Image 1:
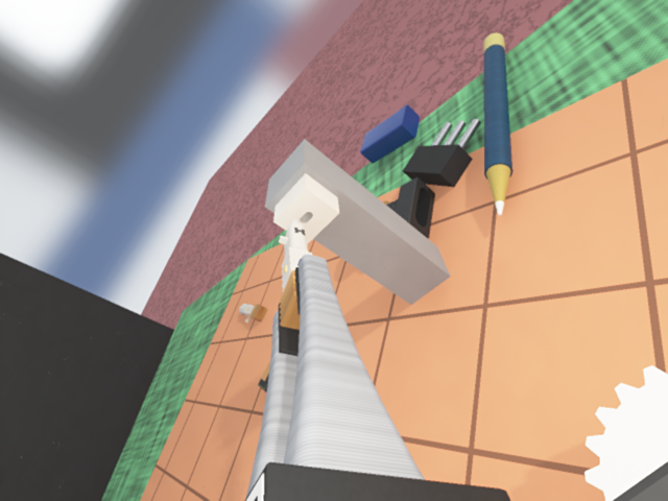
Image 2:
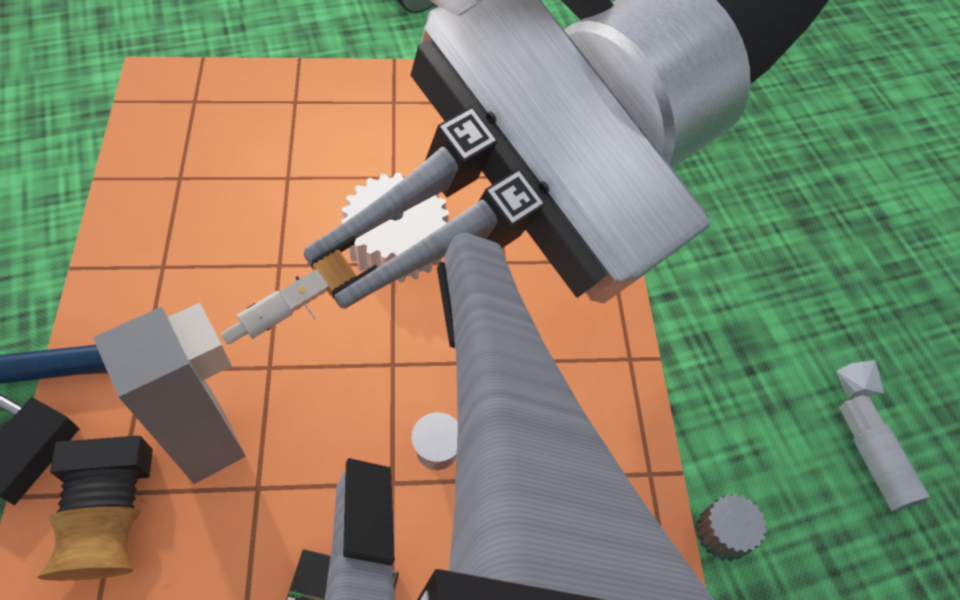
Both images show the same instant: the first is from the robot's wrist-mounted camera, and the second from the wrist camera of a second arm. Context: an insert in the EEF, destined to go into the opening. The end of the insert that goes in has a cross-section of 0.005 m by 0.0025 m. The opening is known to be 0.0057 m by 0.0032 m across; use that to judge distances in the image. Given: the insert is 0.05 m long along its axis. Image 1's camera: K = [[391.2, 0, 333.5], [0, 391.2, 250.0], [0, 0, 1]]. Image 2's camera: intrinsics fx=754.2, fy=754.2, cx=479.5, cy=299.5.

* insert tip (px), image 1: (293, 224)
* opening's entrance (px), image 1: (306, 217)
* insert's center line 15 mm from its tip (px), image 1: (295, 245)
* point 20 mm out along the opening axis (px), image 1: (306, 250)
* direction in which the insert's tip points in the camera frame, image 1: [-0.13, -0.53, 0.84]
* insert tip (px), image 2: (223, 339)
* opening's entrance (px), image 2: (216, 334)
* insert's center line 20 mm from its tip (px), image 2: (275, 308)
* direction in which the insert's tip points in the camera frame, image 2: [-0.77, 0.52, -0.36]
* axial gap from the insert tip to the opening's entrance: 1.4 mm
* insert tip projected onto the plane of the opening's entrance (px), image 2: (219, 341)
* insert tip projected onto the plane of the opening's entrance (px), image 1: (293, 221)

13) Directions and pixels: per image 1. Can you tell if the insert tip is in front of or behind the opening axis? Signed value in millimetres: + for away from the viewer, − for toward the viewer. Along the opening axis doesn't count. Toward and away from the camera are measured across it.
2.1

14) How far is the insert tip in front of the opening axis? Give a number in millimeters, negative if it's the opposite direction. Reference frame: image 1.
-2.1

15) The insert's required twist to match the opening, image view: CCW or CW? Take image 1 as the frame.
CW

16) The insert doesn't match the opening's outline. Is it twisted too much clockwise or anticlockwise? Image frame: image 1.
anticlockwise

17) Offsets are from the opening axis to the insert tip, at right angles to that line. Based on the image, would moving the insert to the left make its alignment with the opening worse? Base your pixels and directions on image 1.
Yes

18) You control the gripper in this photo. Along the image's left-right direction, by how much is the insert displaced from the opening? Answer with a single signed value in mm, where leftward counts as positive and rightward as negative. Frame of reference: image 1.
+4.8 mm

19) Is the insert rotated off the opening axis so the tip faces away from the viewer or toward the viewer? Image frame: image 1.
away

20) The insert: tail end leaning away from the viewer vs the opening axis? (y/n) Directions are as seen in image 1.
no

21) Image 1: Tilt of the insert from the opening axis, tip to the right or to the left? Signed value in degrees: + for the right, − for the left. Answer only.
-4

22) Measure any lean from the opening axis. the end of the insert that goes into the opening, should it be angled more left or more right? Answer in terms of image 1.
right

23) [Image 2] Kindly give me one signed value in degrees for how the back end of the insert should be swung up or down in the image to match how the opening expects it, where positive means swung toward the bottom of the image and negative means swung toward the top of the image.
+6°

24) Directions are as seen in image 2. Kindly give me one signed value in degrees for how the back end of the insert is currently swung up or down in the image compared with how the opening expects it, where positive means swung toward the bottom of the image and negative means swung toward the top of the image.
-6°
